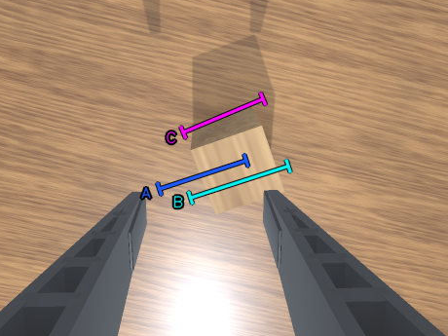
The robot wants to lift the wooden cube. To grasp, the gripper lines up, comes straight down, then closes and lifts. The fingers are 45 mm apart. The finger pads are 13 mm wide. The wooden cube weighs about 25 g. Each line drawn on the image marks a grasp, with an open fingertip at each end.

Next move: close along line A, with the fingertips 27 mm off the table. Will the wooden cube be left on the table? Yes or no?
Yes
